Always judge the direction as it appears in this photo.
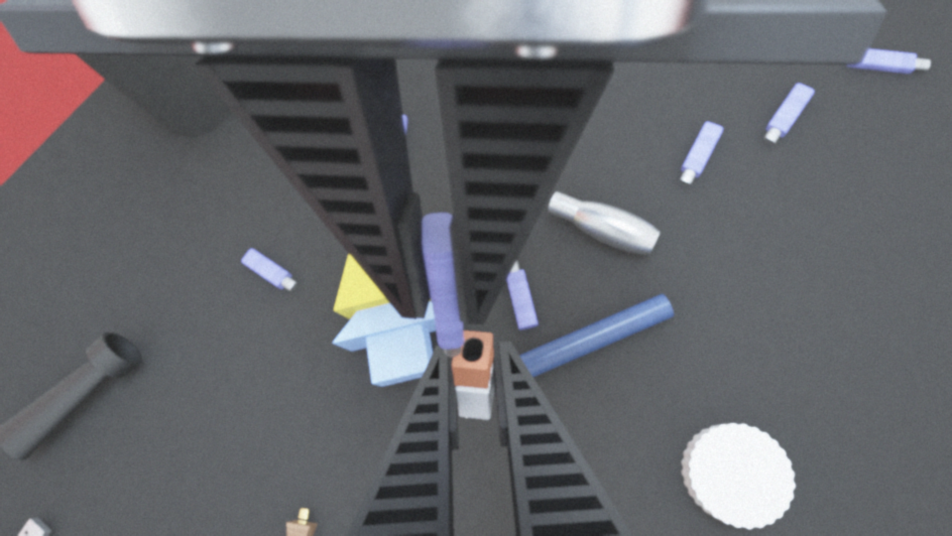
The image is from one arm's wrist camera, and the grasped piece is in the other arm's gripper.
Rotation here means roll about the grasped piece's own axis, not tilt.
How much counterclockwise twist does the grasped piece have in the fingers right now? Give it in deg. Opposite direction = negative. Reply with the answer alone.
12.7
